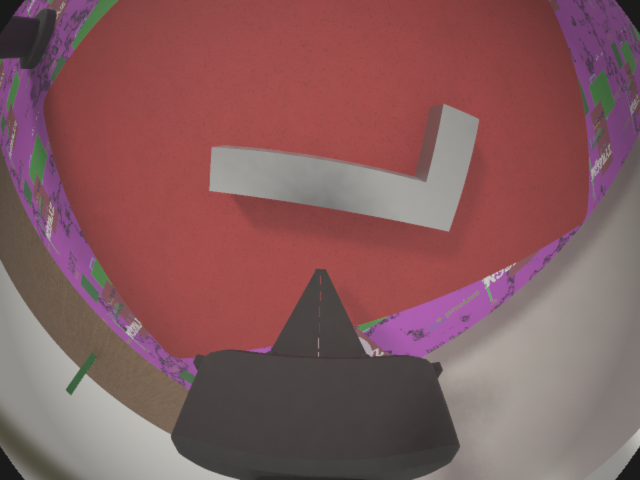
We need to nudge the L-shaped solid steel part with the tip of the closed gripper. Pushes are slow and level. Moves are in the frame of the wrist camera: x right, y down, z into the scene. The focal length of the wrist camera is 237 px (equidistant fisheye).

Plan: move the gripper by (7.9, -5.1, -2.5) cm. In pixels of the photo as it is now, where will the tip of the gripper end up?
(440, 199)

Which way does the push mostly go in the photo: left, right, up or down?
right

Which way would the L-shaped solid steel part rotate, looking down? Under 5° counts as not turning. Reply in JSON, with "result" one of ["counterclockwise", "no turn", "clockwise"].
{"result": "counterclockwise"}
